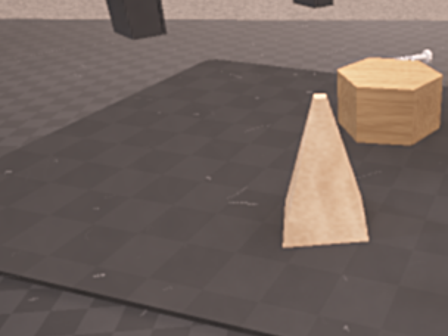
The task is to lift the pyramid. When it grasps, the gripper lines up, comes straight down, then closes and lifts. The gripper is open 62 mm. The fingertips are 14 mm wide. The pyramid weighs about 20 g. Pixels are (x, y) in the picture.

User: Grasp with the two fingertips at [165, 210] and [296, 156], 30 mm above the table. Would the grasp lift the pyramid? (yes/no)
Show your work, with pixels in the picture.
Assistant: Way in: a finger hits the pyramid at [309, 110].
Answer: no
